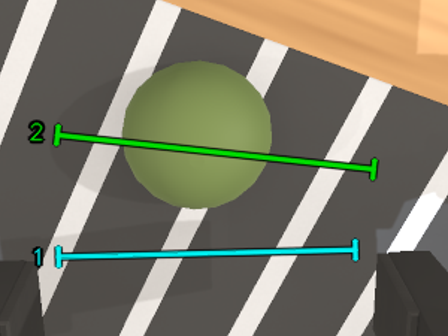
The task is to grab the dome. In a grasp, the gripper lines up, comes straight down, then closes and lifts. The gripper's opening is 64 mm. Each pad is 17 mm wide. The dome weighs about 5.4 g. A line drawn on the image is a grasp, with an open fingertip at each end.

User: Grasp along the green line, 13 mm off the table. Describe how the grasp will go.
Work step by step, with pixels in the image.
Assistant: Open fingertips: (57, 135) and (373, 169)
Way in: clear.
The fingers overlap it by 4 mm from their tips.
They meet a corner or a slope.
That's too steep for friction to hold.
Answer: It slips out of the fingers as they lift.
